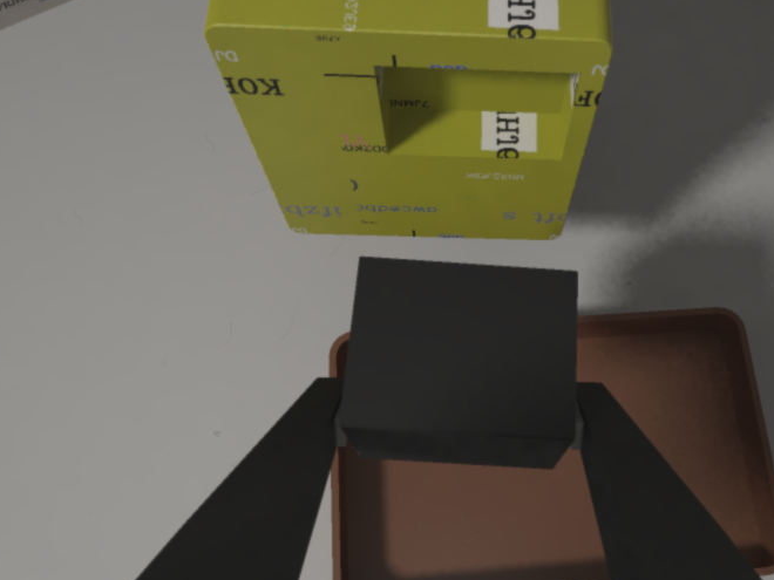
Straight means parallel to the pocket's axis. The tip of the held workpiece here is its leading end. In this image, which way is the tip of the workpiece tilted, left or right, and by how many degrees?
Right, 2.6 degrees
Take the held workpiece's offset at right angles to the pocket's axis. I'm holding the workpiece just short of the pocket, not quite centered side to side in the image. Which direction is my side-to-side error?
Leftward.
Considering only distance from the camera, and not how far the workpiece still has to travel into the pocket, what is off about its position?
It is too far from the camera
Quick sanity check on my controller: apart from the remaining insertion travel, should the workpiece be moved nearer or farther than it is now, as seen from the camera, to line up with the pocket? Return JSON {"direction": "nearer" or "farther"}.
{"direction": "nearer"}
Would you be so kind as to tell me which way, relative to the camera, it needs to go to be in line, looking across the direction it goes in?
Toward the camera
